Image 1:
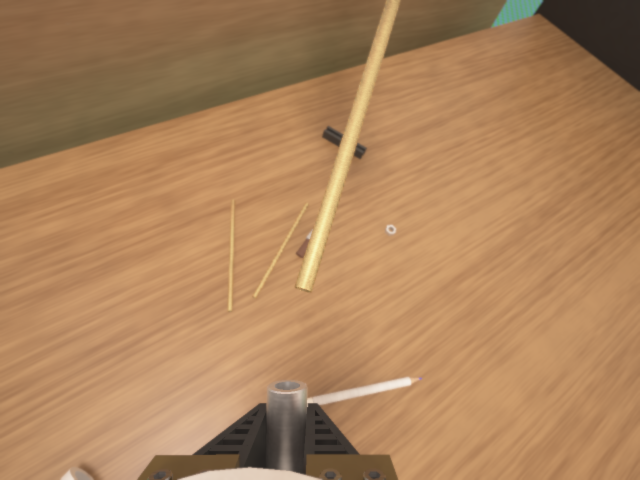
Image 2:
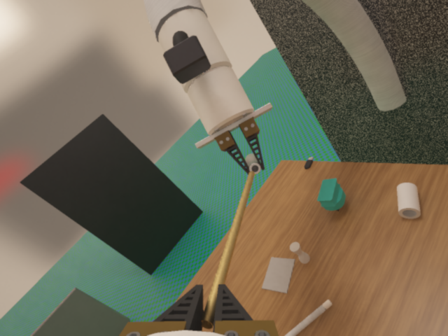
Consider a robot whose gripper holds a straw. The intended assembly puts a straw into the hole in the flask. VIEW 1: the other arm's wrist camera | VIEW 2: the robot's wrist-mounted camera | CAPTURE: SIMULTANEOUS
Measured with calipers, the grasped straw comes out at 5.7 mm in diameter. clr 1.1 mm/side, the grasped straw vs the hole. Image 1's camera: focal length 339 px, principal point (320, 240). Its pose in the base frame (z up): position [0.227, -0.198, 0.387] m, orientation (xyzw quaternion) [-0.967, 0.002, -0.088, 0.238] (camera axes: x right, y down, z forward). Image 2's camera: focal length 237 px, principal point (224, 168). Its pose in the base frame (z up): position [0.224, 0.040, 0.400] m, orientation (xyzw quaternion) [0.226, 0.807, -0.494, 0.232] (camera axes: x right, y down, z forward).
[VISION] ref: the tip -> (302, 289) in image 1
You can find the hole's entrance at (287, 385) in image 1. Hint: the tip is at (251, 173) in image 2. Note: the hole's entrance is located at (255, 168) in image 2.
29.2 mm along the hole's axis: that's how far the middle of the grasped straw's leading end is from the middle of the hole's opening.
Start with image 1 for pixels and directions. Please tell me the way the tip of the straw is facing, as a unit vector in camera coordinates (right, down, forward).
[-0.28, 0.91, -0.30]
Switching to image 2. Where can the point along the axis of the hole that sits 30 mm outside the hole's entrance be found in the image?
(256, 172)
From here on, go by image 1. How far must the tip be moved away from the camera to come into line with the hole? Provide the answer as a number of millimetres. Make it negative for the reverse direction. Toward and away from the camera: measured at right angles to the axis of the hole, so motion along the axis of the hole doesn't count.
+1.1
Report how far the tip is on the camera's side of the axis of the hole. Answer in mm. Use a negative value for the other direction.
+1.1
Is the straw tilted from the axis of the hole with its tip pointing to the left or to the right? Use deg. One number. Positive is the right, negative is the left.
-17
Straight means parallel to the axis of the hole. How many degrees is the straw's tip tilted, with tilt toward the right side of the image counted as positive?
-17°
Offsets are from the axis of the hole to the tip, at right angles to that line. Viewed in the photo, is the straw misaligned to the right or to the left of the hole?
Right
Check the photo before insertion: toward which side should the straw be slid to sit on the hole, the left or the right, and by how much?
The left, 4.5 mm
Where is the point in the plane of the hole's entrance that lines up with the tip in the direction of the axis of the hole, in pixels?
(301, 386)
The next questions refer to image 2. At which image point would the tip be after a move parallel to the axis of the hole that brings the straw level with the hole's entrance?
(251, 169)
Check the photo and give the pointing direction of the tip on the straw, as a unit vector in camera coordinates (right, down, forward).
[0.23, -0.41, 0.88]
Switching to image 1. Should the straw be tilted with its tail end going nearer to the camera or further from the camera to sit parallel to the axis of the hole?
nearer
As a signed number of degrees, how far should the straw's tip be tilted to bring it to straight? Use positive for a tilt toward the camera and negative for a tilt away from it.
-11°
